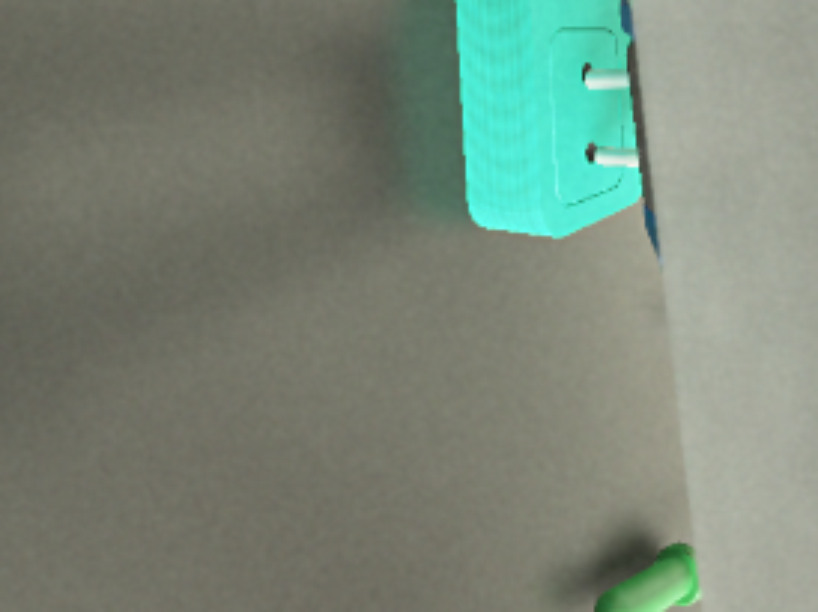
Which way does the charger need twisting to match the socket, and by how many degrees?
Clockwise, 9.2°
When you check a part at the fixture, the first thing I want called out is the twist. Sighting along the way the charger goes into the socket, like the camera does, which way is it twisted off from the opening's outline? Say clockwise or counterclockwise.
counterclockwise
